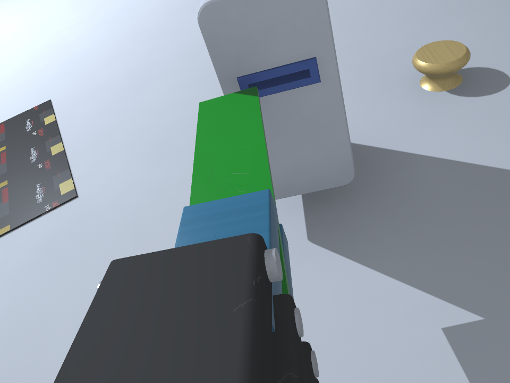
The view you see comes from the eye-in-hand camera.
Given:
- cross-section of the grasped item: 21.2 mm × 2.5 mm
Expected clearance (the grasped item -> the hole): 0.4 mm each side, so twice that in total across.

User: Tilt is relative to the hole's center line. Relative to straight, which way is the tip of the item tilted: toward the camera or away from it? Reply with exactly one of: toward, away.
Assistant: away

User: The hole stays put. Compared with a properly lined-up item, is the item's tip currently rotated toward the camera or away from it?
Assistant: The tip is rotated 5° away from the camera.

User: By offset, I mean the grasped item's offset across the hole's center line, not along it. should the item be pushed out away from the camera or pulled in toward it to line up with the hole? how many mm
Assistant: pulled in toward the camera, 5 mm

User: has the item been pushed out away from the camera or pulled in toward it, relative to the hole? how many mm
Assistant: pushed out away from the camera, 5 mm

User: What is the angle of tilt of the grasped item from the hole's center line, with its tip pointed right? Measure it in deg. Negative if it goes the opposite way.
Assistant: -3

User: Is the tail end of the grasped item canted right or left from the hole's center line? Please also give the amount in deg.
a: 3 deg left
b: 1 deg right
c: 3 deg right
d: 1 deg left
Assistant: c

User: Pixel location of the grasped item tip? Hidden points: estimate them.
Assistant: x=228, y=97

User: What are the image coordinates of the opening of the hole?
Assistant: x=279, y=80

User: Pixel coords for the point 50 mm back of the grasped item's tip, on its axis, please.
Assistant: x=231, y=177

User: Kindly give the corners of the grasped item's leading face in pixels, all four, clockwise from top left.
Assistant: x=199, y=102, x=256, y=85, x=258, y=92, x=201, y=108

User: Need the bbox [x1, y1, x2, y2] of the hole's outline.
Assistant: [247, 68, 310, 92]

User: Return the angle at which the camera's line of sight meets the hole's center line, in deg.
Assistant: 28 deg

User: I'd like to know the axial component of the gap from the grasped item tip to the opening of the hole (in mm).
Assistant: 2 mm

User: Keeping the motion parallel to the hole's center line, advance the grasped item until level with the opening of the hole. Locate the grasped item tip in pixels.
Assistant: x=228, y=94

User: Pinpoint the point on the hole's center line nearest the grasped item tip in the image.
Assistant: x=279, y=83
